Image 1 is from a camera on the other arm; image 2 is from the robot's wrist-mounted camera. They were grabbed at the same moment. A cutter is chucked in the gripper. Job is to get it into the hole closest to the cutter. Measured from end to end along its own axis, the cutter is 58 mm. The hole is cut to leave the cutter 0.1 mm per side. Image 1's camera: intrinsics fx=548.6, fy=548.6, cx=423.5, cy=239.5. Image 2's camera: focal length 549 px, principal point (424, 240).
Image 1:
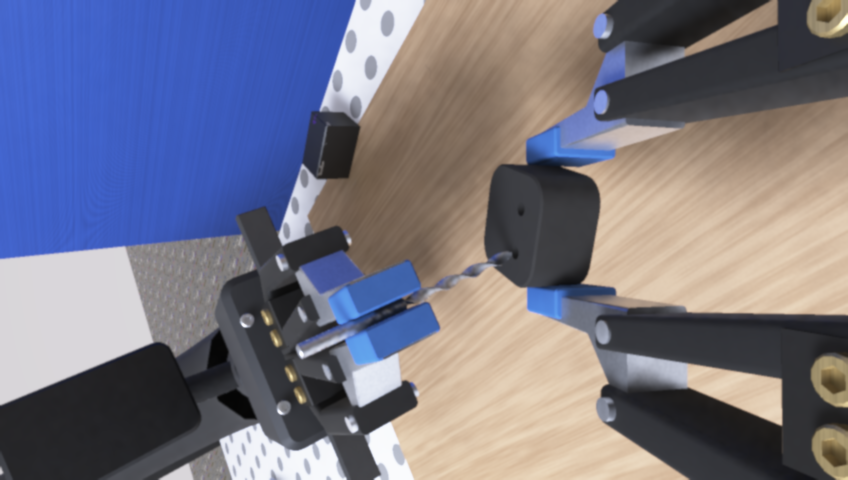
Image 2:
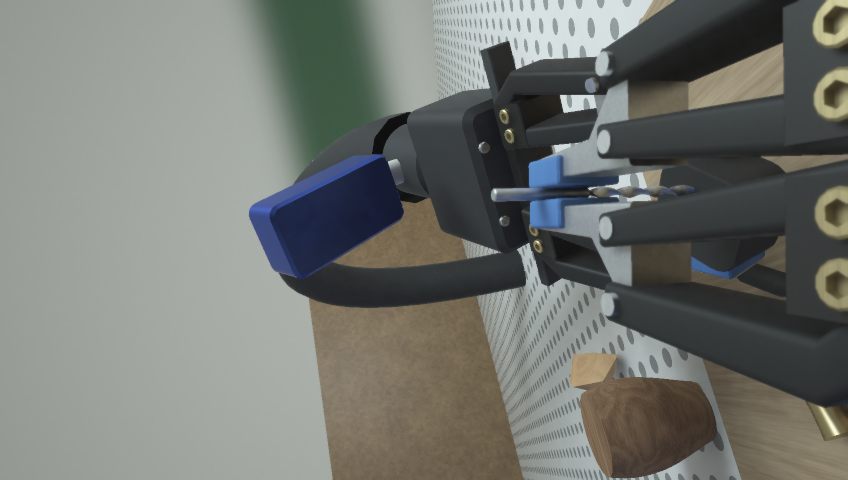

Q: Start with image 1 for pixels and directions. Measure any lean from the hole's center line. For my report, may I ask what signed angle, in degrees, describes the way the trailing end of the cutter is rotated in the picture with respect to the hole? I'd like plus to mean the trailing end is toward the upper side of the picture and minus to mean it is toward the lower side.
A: -19°
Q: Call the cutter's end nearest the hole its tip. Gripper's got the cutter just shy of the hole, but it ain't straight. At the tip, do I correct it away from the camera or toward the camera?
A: Toward
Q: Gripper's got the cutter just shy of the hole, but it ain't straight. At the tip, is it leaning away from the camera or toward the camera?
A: Away
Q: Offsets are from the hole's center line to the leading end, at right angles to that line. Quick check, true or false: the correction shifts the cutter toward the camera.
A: True
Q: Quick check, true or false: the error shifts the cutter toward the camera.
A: False
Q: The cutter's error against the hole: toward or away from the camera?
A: Away
